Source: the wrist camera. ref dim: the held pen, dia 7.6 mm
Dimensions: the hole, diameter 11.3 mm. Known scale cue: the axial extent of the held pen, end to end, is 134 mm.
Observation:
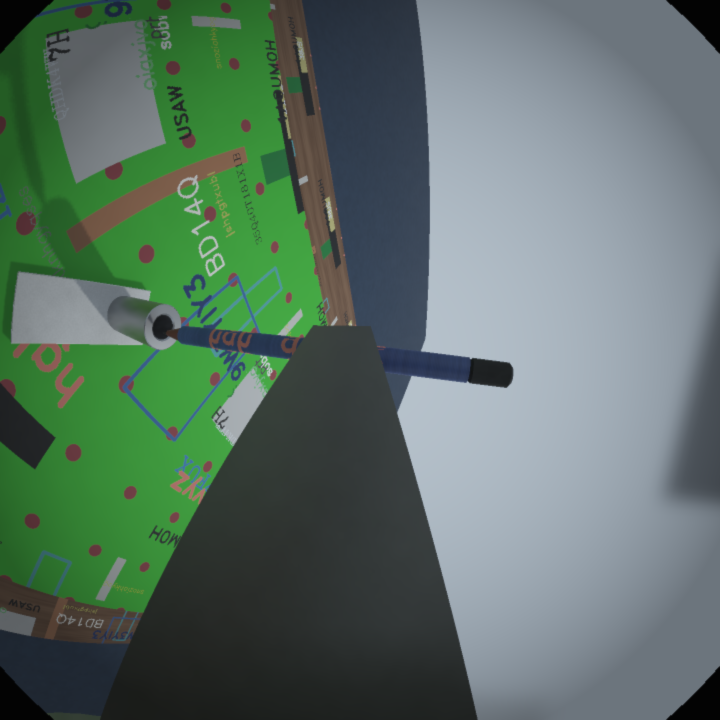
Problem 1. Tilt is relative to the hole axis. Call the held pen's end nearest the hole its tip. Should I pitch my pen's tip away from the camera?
Yes.
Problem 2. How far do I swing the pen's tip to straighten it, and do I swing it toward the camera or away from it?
6.6°, away from the camera
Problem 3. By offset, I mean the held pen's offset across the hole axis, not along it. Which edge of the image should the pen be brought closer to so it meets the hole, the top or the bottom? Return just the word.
top
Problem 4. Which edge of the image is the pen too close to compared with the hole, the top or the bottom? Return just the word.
bottom
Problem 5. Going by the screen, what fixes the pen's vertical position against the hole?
Bring it higher
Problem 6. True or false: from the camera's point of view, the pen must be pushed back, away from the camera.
True
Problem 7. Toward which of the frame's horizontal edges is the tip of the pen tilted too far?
Toward the bottom edge
